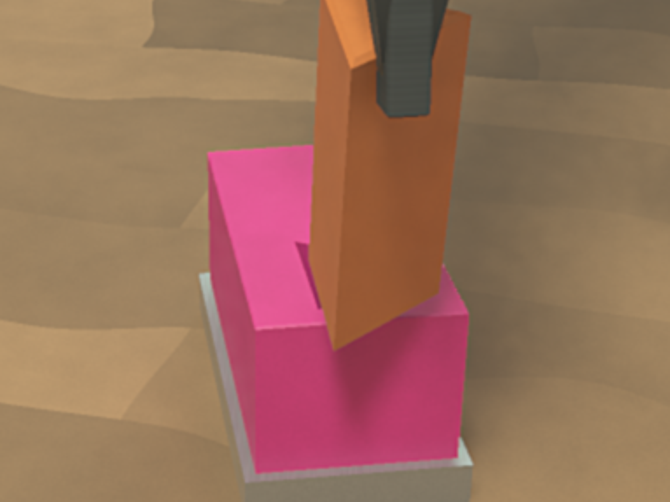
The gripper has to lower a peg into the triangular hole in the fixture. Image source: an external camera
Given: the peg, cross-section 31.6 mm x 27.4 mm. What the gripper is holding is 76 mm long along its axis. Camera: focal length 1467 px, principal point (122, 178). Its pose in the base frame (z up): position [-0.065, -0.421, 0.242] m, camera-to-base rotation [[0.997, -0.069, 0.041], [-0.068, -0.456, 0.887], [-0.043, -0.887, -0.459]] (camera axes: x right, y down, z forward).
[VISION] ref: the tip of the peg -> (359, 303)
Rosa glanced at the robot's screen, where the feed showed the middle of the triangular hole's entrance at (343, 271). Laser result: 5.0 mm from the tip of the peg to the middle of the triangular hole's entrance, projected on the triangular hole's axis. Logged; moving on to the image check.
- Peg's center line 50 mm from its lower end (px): (373, 125)
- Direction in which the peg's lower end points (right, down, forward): [0.04, 0.80, 0.60]
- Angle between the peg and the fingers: 17 degrees
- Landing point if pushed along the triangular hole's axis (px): (359, 322)

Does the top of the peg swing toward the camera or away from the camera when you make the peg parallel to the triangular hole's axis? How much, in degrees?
Away, 10 degrees

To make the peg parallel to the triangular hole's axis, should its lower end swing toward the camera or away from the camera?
Toward

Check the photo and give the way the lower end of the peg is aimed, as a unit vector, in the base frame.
[0.01, 0.17, -0.99]

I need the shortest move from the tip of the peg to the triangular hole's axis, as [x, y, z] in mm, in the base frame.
[1.1, 22.7, 0.0]

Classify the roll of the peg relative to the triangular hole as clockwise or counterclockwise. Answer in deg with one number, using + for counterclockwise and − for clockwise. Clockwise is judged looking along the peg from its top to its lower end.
0

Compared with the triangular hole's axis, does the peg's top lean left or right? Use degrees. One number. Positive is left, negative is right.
-1

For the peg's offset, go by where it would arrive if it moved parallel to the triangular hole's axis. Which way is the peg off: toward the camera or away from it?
Toward the camera, 22.4 mm.

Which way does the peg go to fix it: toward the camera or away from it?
Away from the camera, 22.4 mm.

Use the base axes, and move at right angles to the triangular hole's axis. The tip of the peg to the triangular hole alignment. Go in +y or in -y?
+y

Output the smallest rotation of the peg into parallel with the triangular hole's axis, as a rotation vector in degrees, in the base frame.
[-10, 1, 0]
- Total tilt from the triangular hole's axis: 10 degrees
